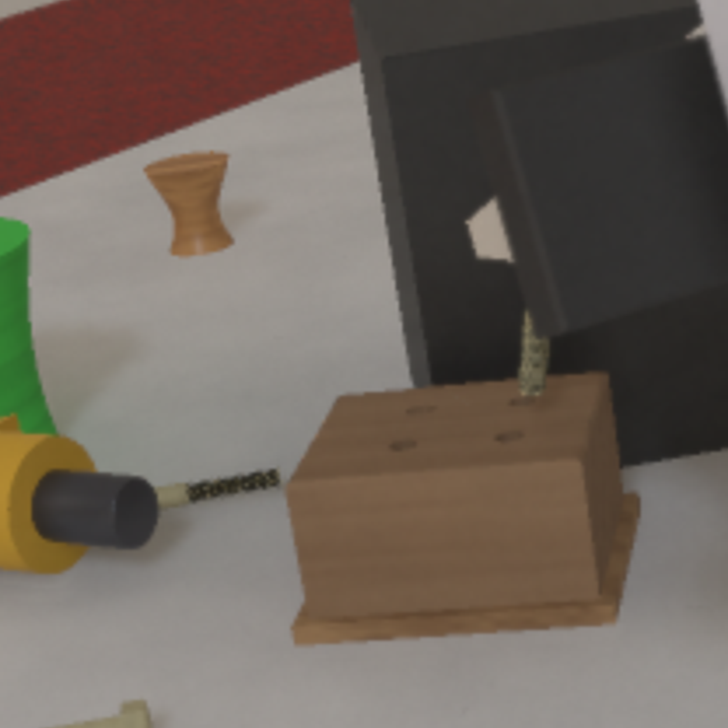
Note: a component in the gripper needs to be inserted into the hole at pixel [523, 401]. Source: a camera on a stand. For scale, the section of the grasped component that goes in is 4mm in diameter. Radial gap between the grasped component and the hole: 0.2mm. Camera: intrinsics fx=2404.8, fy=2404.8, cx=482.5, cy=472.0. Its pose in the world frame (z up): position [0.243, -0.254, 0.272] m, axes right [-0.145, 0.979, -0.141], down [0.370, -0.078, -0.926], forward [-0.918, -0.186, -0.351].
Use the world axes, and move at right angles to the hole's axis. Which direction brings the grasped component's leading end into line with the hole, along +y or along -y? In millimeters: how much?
3.2 mm -y
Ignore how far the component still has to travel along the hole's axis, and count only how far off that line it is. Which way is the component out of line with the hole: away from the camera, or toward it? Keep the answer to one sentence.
It is out of line toward the camera.
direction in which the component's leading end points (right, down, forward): [-0.07, 0.86, 0.51]
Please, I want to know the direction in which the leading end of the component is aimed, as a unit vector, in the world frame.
[-0.14, -0.23, -0.96]
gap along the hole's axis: 5.0 mm
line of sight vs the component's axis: 62°
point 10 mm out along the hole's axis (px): (514, 338)
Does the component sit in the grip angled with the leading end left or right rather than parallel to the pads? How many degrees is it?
6° left
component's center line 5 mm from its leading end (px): (534, 359)
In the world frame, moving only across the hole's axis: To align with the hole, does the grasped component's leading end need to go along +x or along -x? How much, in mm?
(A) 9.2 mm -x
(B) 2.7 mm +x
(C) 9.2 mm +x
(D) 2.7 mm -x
A
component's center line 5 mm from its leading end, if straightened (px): (527, 357)
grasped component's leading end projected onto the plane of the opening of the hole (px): (536, 420)
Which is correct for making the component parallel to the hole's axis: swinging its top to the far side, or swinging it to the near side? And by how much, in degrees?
Can't tell exactly from this view: somewhere between 9° to the near side and 24° to the far side. A closer look or another angle would help.
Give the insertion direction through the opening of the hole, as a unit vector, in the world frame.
[0.00, 0.00, -1.00]
